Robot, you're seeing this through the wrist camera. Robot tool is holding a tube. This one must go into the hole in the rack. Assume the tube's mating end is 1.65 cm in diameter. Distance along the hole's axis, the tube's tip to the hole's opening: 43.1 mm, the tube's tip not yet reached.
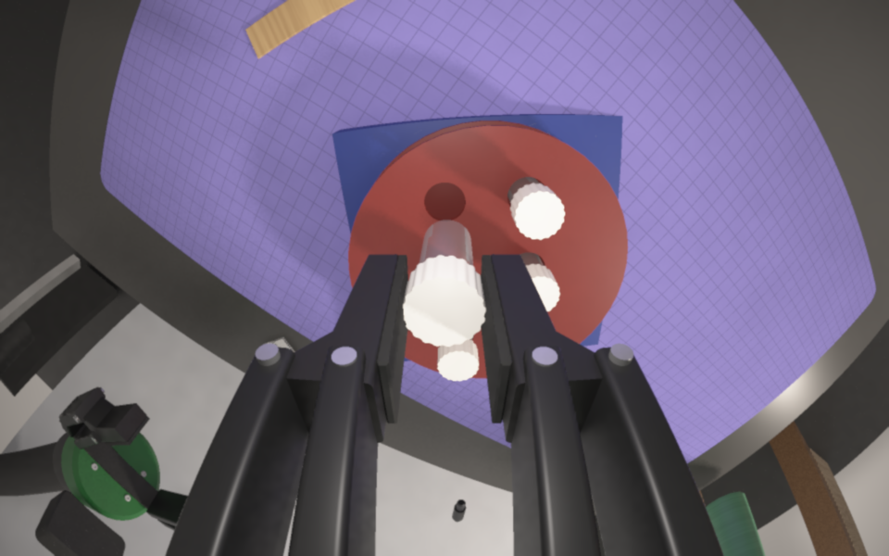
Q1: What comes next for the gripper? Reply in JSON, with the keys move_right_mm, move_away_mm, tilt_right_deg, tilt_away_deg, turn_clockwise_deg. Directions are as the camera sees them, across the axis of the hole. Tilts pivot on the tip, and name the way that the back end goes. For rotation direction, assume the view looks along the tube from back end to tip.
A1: {"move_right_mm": -0.8, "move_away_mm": -0.2, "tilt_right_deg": 1, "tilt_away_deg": 1, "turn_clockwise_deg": 0}
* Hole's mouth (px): x=444, y=202
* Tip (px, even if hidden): x=447, y=241
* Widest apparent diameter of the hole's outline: 41 px
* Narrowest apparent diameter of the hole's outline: 39 px
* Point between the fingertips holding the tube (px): x=444, y=283
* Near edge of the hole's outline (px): x=444, y=182
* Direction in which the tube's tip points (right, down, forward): [0.03, -0.48, 0.88]
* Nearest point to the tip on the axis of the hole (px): x=445, y=240
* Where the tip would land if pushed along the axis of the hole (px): x=446, y=202
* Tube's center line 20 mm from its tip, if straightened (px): x=447, y=267
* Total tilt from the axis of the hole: 2°
